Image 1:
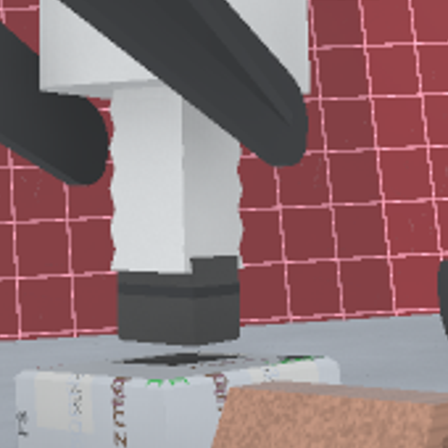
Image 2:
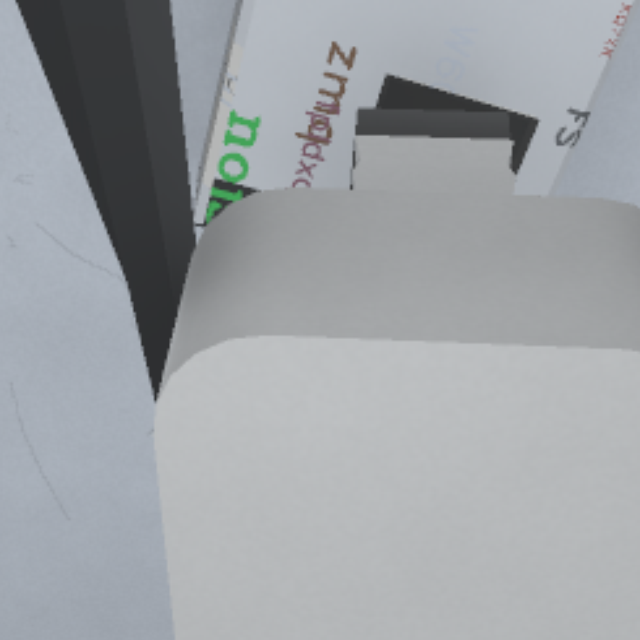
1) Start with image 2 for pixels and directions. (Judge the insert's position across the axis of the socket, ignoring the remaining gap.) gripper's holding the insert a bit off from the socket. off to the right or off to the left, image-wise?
to the left
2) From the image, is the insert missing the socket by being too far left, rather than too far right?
Yes
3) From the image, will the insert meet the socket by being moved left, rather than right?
No
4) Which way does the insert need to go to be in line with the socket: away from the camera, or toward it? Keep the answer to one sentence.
It needs to go away from the camera.
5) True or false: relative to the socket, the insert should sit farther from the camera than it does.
True
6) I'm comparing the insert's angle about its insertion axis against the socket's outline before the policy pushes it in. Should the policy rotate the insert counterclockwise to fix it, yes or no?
No.
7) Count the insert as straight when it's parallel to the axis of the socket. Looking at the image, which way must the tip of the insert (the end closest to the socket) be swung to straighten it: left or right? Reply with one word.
left
